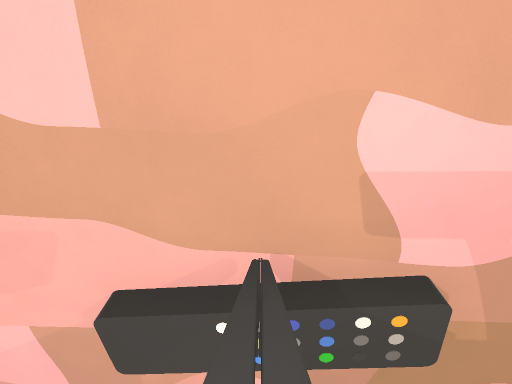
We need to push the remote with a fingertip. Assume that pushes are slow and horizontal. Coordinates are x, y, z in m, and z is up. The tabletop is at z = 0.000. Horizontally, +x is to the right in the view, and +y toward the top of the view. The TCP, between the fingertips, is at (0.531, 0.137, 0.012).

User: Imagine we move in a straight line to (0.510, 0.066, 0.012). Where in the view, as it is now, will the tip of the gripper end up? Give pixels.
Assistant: (221, 366)

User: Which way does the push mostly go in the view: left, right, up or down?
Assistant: down

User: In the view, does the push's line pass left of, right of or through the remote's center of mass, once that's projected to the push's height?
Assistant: Left of it

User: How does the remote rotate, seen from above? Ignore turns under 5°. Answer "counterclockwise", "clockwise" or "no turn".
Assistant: counterclockwise
